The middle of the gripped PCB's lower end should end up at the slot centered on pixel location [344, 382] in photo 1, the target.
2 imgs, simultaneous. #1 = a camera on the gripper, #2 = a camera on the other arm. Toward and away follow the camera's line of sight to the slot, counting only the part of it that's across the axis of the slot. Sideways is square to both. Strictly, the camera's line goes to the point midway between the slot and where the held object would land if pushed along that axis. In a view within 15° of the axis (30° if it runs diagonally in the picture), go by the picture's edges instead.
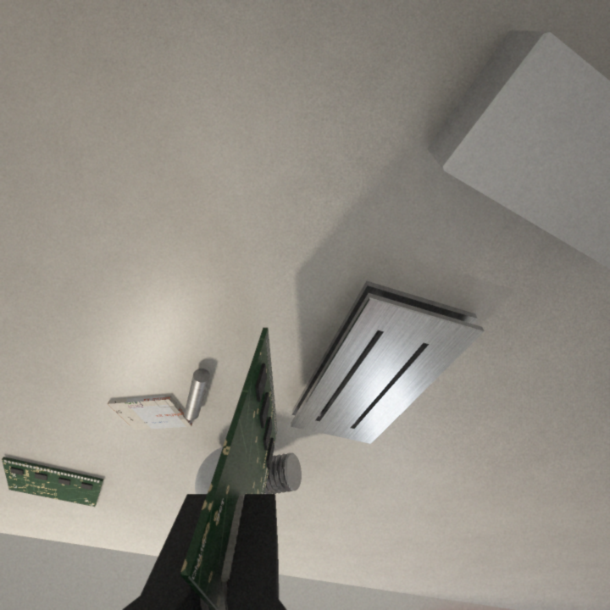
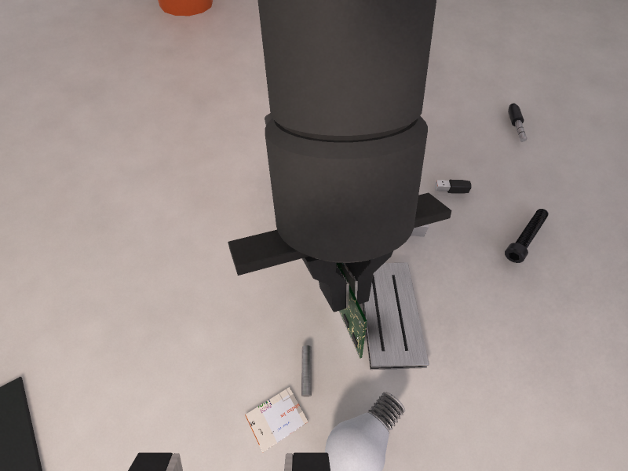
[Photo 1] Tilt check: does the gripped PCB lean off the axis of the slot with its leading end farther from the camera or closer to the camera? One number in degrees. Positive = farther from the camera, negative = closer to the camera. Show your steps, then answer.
Leading end at (271, 386)
50 mm back along its center line: (229, 551)
If it were straight, that would be at (246, 555)
The difference has a component of 2.1 px closer to the camera
At about 1.11 px/mm, that's 2.1 / 1.11 = 1.9 mm
Its tail end leans asin(1.9 / 50) = 2° that way, so its leading end points farther from the camera
So: 2

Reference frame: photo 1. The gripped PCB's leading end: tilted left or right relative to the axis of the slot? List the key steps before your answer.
Leading end at (271, 386)
50 mm back along its center line: (229, 551)
If it were straight, that would be at (246, 555)
The difference has a component of 16.0 px left
At about 4.01 px/mm, that's 16.0 / 4.01 = 4.0 mm
Its tail end leans asin(4.0 / 50) = 5° that way, so its leading end points right
So: right

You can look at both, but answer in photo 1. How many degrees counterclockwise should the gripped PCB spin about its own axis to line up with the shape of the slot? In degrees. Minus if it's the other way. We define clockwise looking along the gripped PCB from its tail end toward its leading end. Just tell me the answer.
-18

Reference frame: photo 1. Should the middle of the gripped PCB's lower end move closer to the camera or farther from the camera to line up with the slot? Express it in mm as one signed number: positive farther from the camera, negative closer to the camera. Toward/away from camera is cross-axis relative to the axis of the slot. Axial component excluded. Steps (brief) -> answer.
Photo 1: leading end at (271, 386), slot at (344, 382)
Photo 2: leading end at (343, 319), slot at (377, 310)
Let g be the gap along the axis, d the offset away from photo 1's camera, and s the offset to the right in photo 1
s ≈ -26.7 mm
In photo 1 it looks 0.5 mm out along the axis: 0.81 g + 0.58 d + 0.08 s = 0.5
In photo 2 it looks -15.0 mm out along the axis: 0.44 g - 0.64 d + 0.63 s = -15.0
Solving: g = 3.5 mm, d = -0.4 mm
So: 0.4
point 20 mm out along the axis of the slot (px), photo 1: (346, 434)
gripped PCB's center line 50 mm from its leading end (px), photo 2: (343, 285)
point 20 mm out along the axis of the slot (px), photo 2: (382, 298)
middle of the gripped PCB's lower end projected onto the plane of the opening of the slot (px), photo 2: (343, 321)
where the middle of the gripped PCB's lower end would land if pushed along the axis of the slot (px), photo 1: (272, 378)

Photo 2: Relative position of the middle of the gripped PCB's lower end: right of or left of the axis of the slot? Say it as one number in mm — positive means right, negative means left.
-20.9

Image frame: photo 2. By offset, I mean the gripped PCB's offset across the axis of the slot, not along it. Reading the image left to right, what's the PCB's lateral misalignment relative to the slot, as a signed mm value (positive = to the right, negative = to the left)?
-20.9 mm
